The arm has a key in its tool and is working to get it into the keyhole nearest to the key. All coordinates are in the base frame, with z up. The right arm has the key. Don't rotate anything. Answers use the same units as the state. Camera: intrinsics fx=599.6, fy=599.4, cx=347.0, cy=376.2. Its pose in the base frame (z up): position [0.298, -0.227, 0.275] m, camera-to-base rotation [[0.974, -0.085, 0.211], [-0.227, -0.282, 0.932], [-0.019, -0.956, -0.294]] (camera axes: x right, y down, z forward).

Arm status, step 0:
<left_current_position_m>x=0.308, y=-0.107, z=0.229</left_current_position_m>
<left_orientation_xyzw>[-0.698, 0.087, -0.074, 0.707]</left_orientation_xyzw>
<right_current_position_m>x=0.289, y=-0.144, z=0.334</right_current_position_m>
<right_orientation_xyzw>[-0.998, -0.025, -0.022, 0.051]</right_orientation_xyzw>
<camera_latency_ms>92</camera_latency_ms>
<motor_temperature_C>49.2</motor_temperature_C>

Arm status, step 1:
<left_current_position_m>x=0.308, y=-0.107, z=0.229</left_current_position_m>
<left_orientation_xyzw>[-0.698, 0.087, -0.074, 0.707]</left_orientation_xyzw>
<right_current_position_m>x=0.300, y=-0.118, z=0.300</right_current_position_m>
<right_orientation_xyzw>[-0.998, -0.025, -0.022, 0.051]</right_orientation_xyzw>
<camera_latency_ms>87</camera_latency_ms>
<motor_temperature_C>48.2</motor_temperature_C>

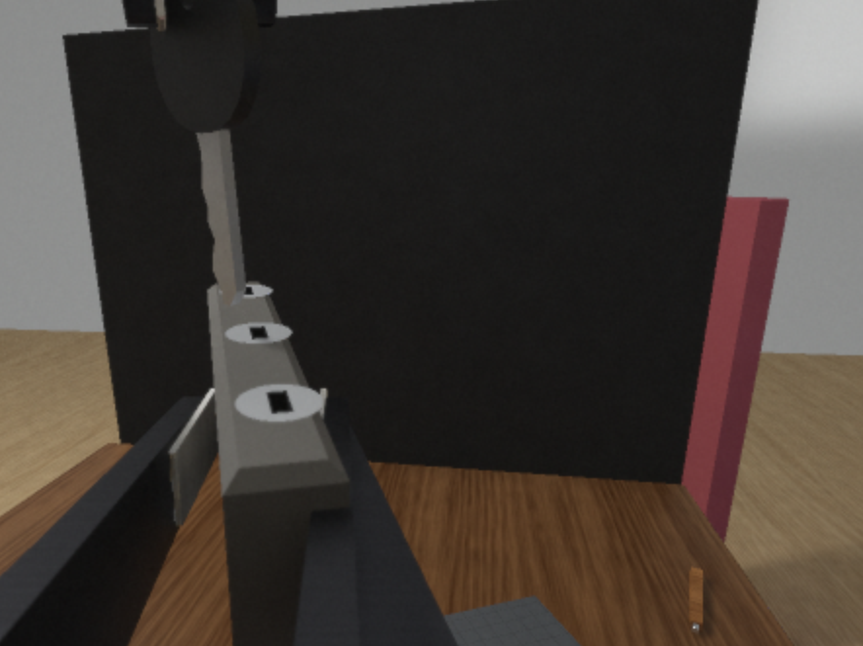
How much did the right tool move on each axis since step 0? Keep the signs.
x=0.011, y=0.026, z=-0.034

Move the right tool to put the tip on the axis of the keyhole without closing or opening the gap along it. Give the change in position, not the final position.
x=0.005, y=-0.001, z=0.000
